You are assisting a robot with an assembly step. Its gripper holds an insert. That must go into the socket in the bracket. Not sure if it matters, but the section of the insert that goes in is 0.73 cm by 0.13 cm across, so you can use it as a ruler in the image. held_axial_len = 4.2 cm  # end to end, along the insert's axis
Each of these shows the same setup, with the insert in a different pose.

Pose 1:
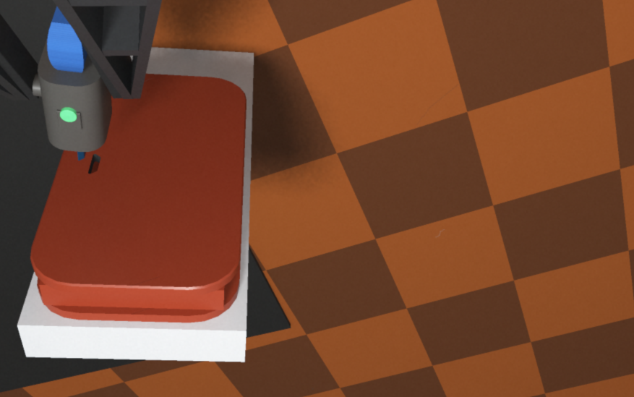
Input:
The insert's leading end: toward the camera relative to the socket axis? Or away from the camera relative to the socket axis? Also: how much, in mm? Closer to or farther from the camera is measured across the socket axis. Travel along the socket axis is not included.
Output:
Toward, 6.4 mm
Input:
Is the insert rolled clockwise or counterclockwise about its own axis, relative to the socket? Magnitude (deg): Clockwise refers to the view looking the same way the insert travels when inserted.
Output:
0 degrees
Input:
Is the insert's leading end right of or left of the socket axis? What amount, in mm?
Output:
Left, 2.2 mm
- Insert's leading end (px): (83, 150)
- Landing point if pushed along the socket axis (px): (88, 180)
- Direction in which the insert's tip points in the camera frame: [-0.16, 0.61, 0.77]

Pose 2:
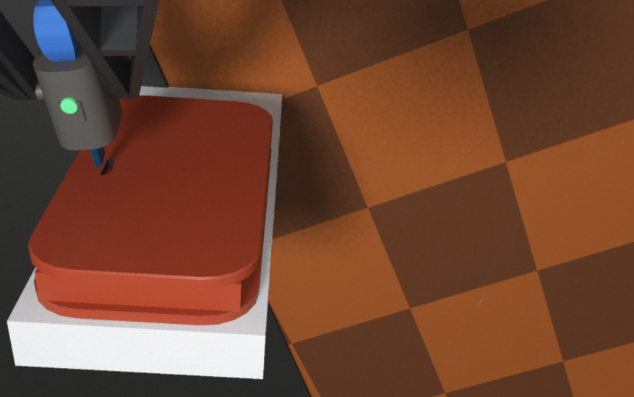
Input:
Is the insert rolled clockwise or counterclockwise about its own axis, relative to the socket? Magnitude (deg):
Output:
Counterclockwise, 2 degrees
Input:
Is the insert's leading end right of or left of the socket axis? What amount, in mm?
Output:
Left, 1.5 mm
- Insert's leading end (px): (101, 158)
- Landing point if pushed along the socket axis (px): (101, 167)
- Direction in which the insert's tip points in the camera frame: [0.05, 0.74, 0.67]

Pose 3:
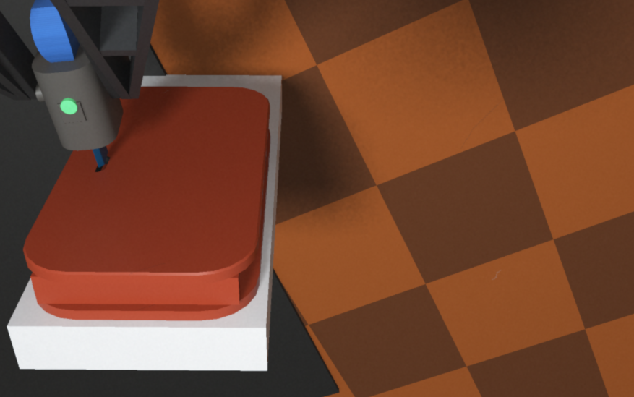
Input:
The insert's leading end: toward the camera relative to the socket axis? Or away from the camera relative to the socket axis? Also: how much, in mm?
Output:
Away, 1.2 mm
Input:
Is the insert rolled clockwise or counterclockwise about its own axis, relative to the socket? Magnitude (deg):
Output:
Counterclockwise, 2 degrees
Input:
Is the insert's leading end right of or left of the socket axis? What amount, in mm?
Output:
Right, 0.4 mm
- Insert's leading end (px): (103, 158)
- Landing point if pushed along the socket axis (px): (104, 160)
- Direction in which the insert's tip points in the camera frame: [0.09, 0.73, 0.67]

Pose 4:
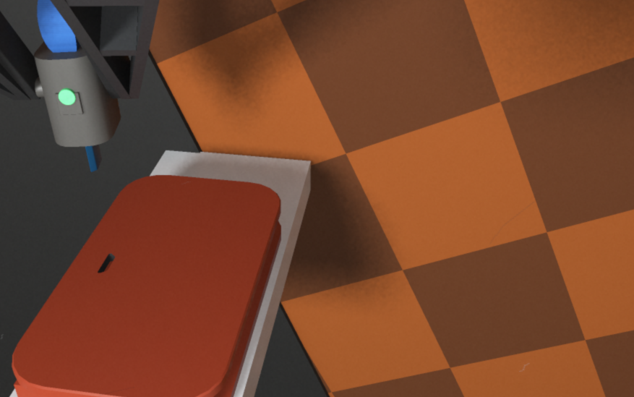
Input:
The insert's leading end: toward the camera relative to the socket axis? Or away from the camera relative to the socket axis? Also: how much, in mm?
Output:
Away, 3.1 mm
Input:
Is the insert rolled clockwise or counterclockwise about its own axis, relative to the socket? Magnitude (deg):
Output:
Counterclockwise, 10 degrees
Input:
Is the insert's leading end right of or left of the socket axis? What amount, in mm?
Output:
Right, 1.8 mm
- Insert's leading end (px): (97, 164)
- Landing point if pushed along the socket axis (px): (113, 255)
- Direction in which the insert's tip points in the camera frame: [0.04, 0.84, 0.54]
